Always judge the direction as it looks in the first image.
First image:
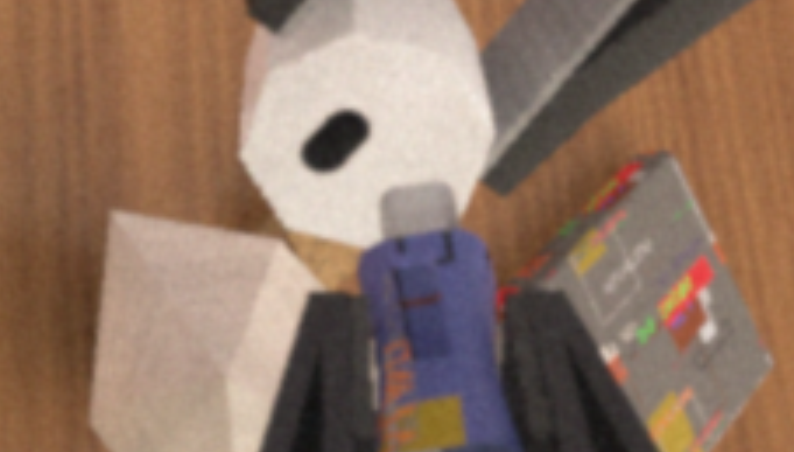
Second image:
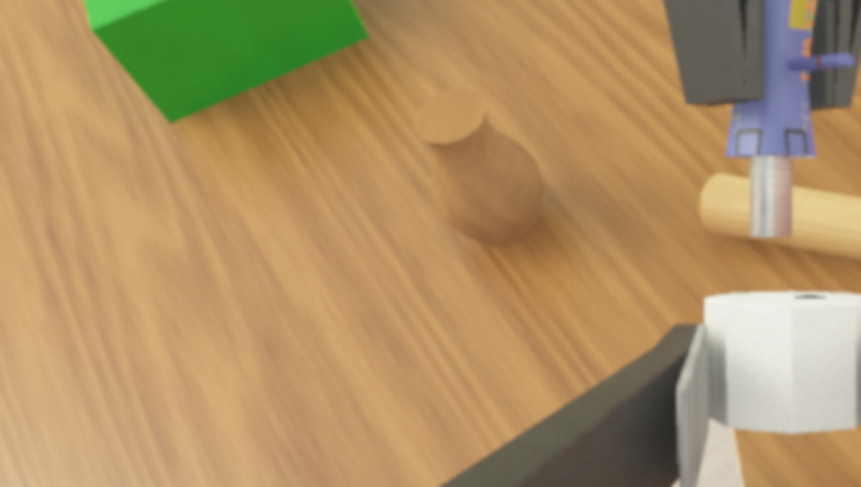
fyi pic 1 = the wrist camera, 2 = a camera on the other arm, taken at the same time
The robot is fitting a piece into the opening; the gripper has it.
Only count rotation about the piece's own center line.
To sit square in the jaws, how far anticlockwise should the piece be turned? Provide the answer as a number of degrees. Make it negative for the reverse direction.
-11

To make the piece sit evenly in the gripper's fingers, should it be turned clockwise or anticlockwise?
Clockwise
